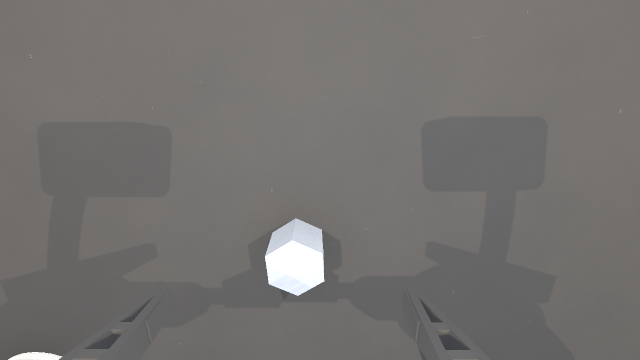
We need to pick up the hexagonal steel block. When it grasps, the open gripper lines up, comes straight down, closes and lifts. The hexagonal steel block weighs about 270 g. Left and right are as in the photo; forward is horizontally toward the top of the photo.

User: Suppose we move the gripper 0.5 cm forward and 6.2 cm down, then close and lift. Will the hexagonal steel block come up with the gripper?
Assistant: No

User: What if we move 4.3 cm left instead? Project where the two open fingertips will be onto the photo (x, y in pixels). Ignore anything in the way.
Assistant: (77, 297) and (306, 297)

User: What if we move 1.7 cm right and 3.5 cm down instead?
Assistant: (235, 252) and (415, 252)

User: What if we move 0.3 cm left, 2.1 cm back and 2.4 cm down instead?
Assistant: (195, 297) and (380, 297)

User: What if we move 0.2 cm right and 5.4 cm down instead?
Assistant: (220, 235) and (382, 235)

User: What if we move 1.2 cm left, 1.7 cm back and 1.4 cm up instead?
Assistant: (135, 355) and (379, 356)

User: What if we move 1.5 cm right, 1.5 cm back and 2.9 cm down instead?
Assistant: (230, 282) and (412, 283)

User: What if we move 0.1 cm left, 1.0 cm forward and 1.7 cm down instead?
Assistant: (185, 256) and (392, 256)
